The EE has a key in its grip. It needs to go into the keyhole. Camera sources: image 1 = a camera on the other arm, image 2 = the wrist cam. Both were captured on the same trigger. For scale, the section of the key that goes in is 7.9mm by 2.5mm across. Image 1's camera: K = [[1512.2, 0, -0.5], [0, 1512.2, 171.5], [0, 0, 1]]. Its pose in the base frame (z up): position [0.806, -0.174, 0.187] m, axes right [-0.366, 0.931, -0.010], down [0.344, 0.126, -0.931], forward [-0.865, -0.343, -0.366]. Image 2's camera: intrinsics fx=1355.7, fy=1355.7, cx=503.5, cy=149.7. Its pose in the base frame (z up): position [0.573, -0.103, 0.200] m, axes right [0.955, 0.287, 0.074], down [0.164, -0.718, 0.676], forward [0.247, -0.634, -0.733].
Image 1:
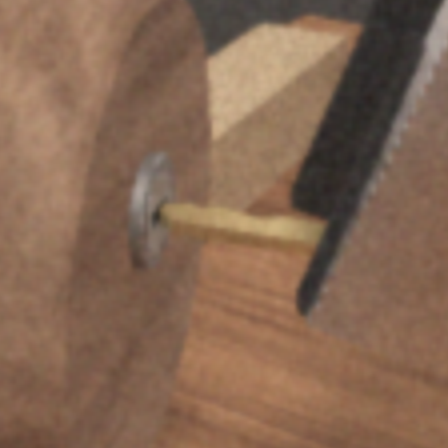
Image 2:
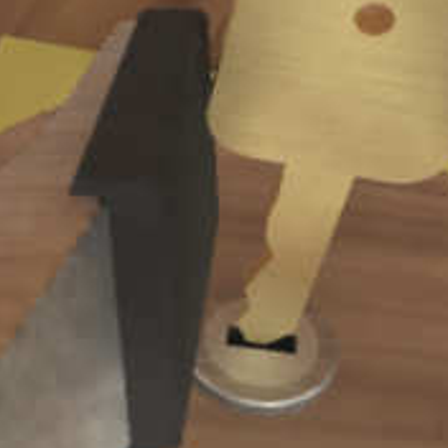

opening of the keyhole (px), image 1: x=159, y=212
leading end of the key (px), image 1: x=161, y=214
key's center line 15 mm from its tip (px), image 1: x=252, y=229
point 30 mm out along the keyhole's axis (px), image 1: x=348, y=238
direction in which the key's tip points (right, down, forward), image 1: [-0.91, -0.14, 0.39]
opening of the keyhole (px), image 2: x=262, y=340
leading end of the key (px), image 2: x=257, y=334
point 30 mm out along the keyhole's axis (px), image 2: x=310, y=165
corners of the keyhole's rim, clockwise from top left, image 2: x=227, y=326, x=297, y=335, x=296, y=354, x=225, y=345
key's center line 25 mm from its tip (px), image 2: x=307, y=193
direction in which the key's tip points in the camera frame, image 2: [-0.34, 0.71, 0.62]
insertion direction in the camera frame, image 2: [-0.29, 0.72, 0.63]
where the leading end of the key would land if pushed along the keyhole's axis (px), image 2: x=256, y=335
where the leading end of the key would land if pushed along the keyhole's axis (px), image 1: x=160, y=214

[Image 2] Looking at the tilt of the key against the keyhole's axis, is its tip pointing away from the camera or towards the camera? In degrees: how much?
0°

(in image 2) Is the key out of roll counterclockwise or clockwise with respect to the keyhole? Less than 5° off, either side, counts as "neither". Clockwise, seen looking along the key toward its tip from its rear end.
neither

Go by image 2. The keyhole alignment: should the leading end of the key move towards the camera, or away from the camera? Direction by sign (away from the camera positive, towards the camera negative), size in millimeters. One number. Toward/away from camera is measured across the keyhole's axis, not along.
-1

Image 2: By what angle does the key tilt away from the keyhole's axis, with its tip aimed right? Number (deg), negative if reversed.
-3
